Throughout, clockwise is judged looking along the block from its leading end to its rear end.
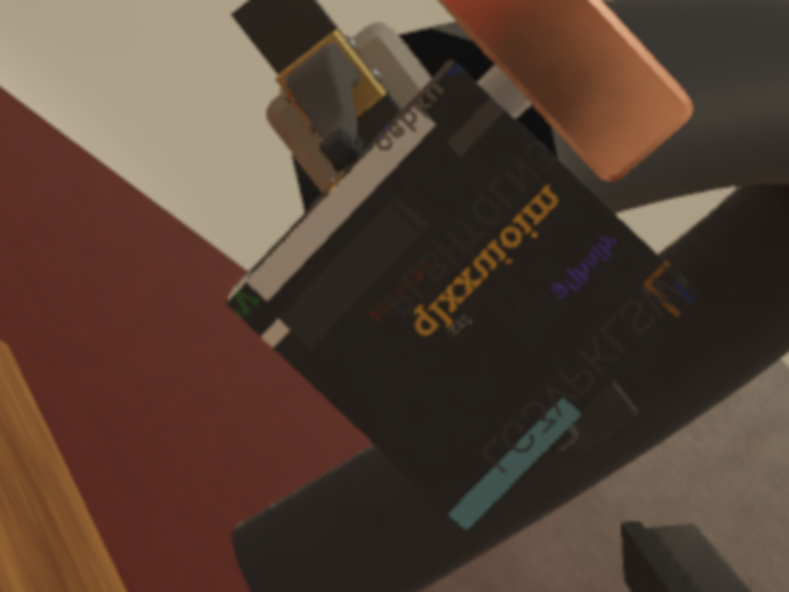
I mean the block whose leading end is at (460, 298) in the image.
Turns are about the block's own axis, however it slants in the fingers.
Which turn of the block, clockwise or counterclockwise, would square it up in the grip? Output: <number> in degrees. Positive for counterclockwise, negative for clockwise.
-9

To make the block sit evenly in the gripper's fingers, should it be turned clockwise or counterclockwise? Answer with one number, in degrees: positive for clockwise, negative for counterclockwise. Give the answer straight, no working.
+9
